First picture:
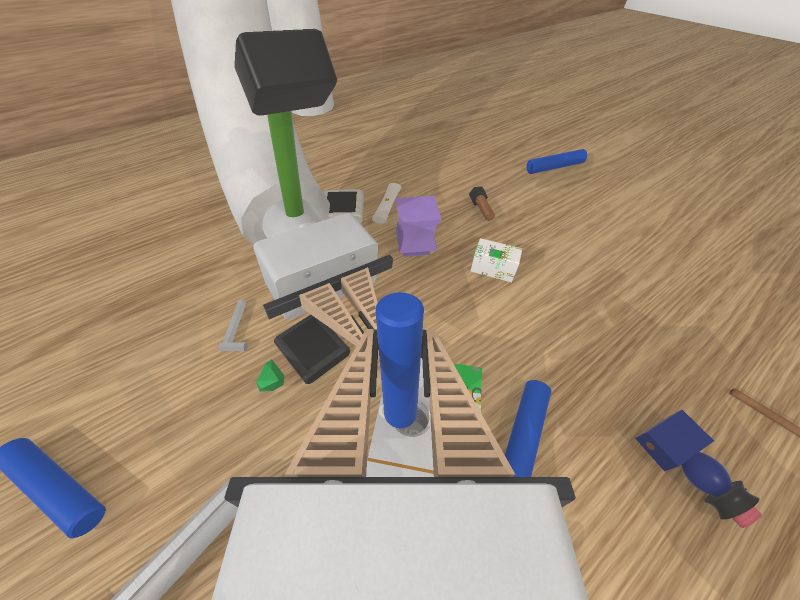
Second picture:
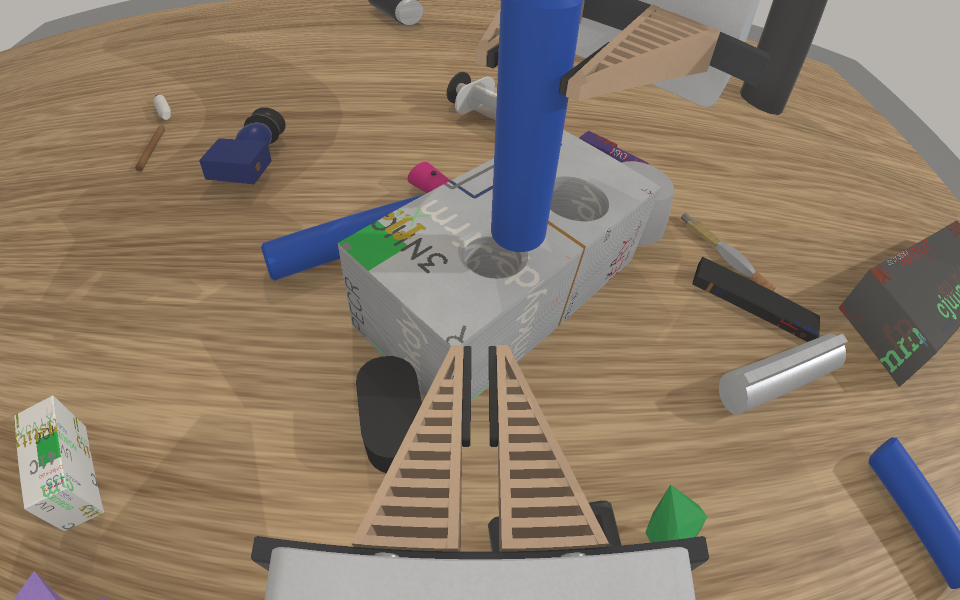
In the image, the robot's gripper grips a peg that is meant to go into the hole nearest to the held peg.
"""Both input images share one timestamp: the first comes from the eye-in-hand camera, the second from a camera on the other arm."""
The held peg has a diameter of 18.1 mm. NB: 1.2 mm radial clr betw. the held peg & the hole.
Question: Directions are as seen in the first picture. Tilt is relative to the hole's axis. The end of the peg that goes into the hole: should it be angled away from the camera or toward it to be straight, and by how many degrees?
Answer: Away from the camera, 7°

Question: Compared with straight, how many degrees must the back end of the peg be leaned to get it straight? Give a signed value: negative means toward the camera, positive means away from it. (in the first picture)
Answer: -7°

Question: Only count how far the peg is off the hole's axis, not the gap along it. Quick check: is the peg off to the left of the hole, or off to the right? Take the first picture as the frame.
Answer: It's off to the left.

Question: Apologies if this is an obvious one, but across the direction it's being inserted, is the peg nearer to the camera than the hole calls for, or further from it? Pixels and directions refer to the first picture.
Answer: nearer
